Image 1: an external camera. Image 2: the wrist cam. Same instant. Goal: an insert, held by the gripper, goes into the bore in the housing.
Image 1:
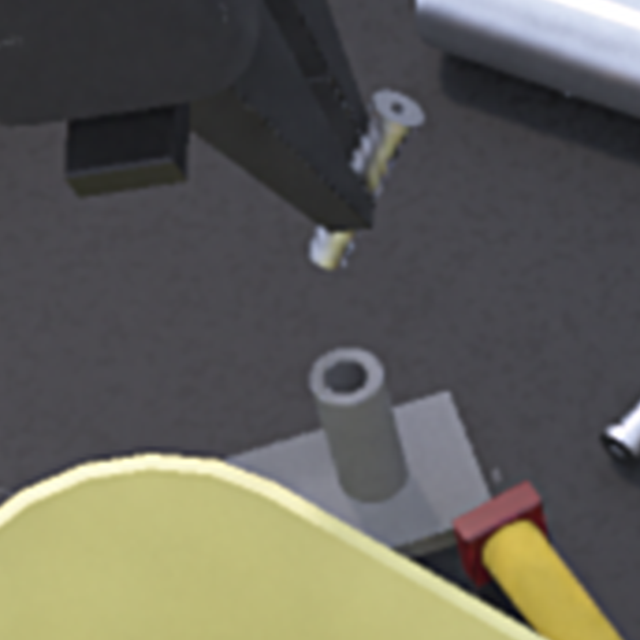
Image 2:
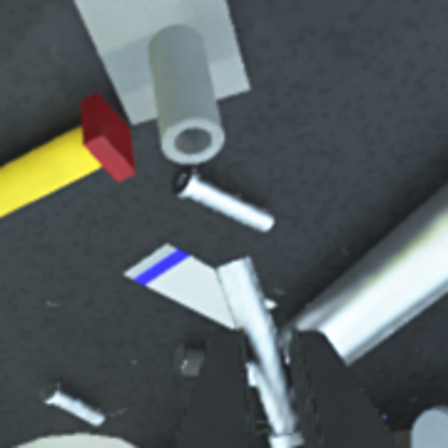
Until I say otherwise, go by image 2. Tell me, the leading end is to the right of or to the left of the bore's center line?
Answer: right
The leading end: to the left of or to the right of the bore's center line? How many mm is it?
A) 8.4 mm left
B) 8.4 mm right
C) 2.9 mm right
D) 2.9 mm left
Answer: C
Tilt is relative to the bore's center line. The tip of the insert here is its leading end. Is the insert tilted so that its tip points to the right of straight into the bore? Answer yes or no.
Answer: no
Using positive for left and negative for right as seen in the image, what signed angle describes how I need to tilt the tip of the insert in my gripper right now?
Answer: -9°
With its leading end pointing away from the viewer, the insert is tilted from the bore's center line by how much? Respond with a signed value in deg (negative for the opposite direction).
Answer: -33
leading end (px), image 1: (325, 256)
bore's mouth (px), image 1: (346, 376)
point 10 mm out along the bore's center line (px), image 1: (336, 341)
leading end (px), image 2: (231, 263)
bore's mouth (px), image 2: (193, 142)
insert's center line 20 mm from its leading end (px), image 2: (271, 372)
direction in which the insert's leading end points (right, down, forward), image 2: [-0.33, -0.94, 0.10]
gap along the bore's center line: 29.2 mm
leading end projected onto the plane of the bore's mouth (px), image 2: (208, 146)
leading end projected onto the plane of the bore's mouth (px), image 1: (354, 360)
